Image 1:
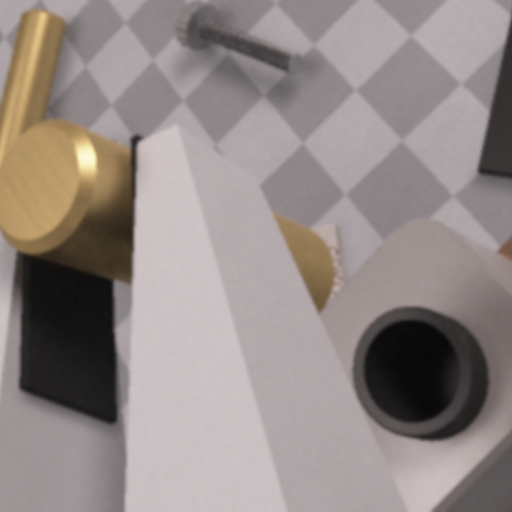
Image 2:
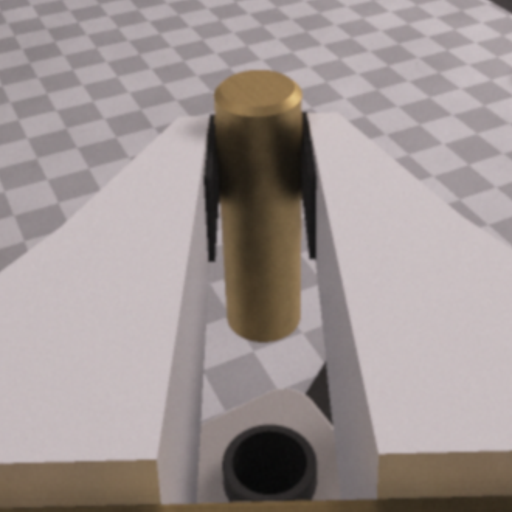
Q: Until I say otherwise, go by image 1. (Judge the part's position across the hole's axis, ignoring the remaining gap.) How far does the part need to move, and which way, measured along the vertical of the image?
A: 6.4 mm toward the bottom

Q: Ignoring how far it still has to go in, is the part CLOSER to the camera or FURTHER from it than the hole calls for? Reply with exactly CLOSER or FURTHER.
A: FURTHER

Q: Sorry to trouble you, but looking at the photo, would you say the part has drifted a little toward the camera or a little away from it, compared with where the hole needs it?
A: away
